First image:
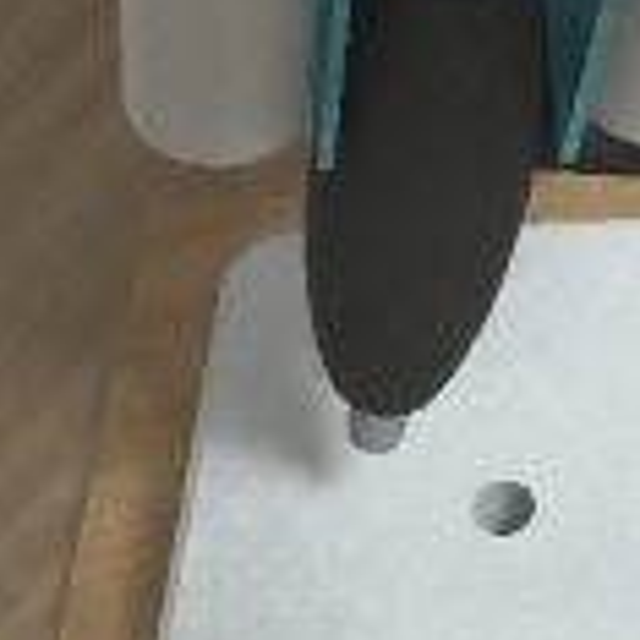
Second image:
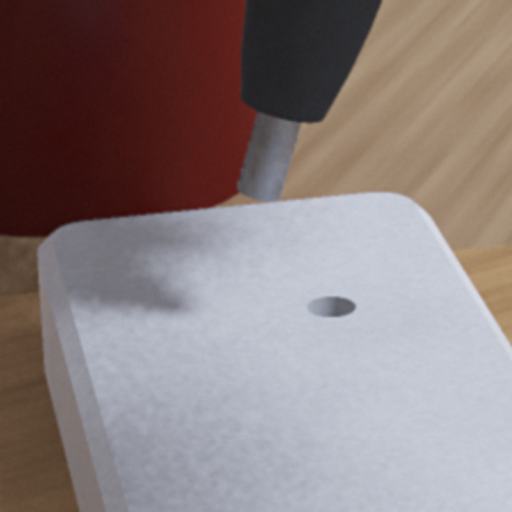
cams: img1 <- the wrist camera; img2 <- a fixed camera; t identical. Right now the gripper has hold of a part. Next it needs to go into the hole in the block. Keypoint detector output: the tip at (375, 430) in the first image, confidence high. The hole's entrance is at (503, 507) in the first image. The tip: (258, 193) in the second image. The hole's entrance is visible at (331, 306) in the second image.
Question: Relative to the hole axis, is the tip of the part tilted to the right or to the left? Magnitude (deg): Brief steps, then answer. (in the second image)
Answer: Tip at (258, 193)
10 mm back along its center line: (291, 75)
If it were straight, that would be at (256, 75)
The difference has a component of 34.4 px to the right
At about 12.87 px/mm, that's 34.4 / 12.87 = 2.7 mm
Its back end leans asin(2.7 / 10) = 16° that way, so its tip points to the left
=> Left, 16 degrees
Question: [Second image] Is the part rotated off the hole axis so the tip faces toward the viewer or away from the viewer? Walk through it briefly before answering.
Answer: If it were straight, the part would be seen about 67° from end-on
It's seen about 72° from end-on
Its back end leans 72 - 67 = 5° away from the viewer, so its tip points toward the viewer
=> Toward
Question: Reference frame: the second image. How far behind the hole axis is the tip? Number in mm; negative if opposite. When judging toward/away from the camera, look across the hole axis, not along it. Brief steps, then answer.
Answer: The second image: tip at (258, 193), hole at (331, 306)
The first image: tip at (375, 430), hole at (503, 507)
Let g be the gap along the axis, d the offset away from the second image's camera, and s the offset to the right in the second image
s ≈ -5.9 mm
In the second image it looks 9.1 mm out along the axis: 0.9 g + 0.44 d + 0.01 s = 9.1
In the first image it looks -5.9 mm across the axis (right is positive): 0.52 d + 0.85 s = -5.9
Solving: g = 11.0 mm, d = -1.7 mm
=> -1.7
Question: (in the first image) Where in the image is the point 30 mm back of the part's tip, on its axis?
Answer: (427, 119)
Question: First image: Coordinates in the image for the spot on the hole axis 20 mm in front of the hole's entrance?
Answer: (450, 344)
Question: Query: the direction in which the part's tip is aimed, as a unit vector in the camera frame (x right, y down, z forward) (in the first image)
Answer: [0.08, 0.52, 0.85]
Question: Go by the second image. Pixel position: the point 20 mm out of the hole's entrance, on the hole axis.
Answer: (332, 77)
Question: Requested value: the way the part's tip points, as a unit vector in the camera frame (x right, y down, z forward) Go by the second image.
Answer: [-0.22, 0.87, 0.45]
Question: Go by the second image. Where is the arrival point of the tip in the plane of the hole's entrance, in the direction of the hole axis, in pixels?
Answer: (260, 317)
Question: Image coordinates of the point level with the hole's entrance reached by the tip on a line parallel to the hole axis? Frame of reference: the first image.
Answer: (408, 513)
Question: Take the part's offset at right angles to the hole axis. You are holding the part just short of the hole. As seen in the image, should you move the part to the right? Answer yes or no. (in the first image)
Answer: Yes
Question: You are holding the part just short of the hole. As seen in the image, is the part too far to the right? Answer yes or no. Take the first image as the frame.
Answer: No
